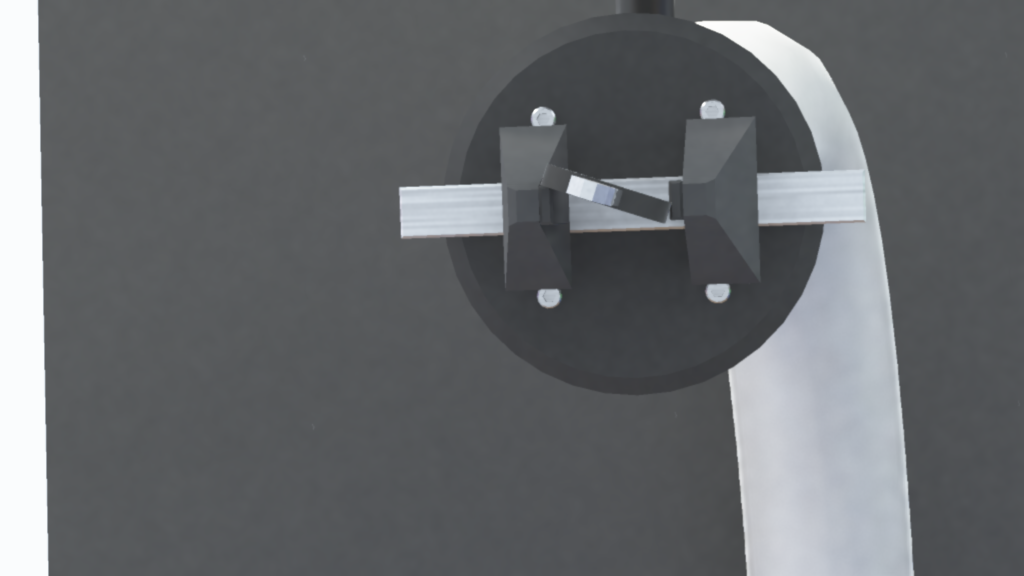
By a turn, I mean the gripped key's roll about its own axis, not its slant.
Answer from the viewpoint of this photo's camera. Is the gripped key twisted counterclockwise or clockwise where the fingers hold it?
clockwise
